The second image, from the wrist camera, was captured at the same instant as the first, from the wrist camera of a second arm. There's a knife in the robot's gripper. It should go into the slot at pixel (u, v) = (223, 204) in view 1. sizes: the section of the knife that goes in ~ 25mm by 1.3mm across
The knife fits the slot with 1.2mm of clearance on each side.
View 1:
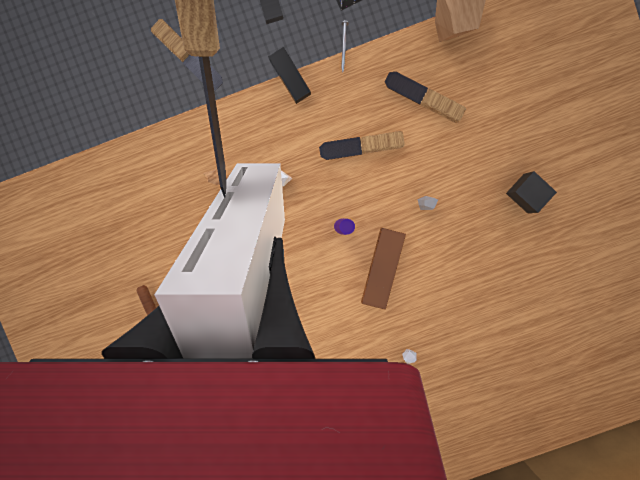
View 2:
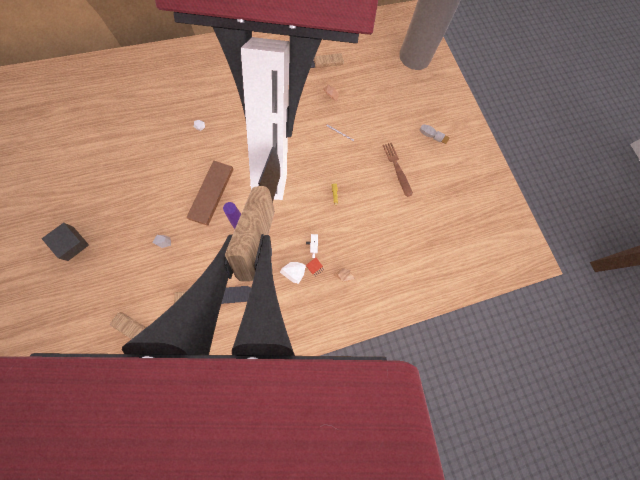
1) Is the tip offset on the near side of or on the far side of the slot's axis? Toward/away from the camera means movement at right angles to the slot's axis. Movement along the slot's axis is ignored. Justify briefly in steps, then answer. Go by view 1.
View 1: tip at (225, 191), slot at (223, 204)
View 2: tip at (278, 157), slot at (274, 141)
Let g be the gap along the axis, d the offset away from view 1's camera, and s the offset to the right in view 1
s ≈ 2.0 mm
In view 1 it looks 6.7 mm out along the axis: 0.89 g + 0.45 d = 6.7
In view 2 it looks 5.7 mm across the axis (right is positive): 0.57 d - 0.82 s = 5.7
Solving: g = 1.0 mm, d = 12.9 mm
Answer: Far side

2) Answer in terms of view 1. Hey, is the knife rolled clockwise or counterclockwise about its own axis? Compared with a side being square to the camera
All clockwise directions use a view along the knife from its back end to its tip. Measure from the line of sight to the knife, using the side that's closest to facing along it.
Clockwise

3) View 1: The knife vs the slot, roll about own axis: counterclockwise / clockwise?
Counterclockwise

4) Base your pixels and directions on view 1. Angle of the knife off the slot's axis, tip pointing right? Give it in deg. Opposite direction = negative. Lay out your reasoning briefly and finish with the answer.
Tip at (225, 191)
50 mm back along its center line: (208, 81)
If it were straight, that would be at (203, 81)
The difference has a component of 4.9 px right
At about 2.53 px/mm, that's 4.9 / 2.53 = 1.9 mm
Its back end leans asin(1.9 / 50) = 2° that way, so its tip points left
Answer: -2

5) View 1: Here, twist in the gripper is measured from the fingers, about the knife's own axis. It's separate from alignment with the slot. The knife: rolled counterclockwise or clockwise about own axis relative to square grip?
Counterclockwise

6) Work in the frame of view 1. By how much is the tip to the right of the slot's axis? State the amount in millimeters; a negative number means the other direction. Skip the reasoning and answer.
2.0

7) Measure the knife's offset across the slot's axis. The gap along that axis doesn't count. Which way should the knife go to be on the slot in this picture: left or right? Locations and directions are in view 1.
left

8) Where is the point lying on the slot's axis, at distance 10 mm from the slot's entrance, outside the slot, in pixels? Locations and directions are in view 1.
(219, 185)

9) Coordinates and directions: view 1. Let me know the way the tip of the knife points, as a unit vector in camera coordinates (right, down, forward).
[-0.04, 0.82, 0.58]

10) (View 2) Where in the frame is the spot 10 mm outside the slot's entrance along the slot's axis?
(273, 146)

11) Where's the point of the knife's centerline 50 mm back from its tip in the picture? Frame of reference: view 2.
(266, 191)

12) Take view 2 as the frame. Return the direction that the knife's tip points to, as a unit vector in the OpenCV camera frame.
[0.05, -0.67, 0.74]

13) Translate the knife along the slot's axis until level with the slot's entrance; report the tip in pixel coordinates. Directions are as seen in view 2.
(278, 156)

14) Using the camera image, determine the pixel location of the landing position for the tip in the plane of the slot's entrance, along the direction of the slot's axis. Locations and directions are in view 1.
(225, 192)
